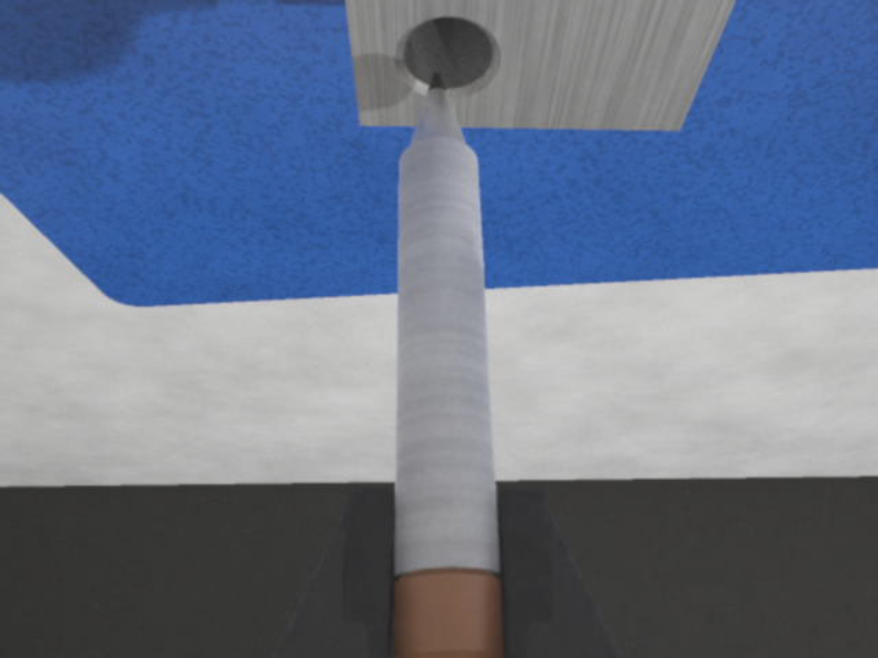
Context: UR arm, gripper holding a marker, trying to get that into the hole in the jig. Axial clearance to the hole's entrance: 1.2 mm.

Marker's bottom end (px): [436, 75]
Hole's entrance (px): [447, 60]
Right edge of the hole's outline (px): [493, 60]
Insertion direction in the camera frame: [0.00, -0.89, 0.46]
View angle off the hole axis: 43°
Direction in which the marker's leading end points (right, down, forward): [-0.02, -0.87, 0.49]
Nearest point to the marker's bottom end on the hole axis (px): [447, 64]
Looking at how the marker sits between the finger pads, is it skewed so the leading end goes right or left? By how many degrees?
Left, 1°
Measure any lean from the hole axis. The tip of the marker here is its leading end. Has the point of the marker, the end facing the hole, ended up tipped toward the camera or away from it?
Away from it
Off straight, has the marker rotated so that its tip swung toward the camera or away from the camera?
Away from the camera
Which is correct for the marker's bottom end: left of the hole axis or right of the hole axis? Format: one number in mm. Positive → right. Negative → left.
-2.5
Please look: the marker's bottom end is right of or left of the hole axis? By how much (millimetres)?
Left, 2.5 mm
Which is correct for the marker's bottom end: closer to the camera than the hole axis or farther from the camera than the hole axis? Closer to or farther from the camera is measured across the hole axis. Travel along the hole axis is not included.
Farther
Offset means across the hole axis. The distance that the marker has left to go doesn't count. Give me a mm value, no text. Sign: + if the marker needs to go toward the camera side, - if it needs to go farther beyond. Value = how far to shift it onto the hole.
3.2
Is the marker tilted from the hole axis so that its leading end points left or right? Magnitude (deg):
Left, 1°
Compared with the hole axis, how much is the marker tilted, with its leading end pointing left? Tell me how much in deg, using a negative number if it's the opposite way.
1
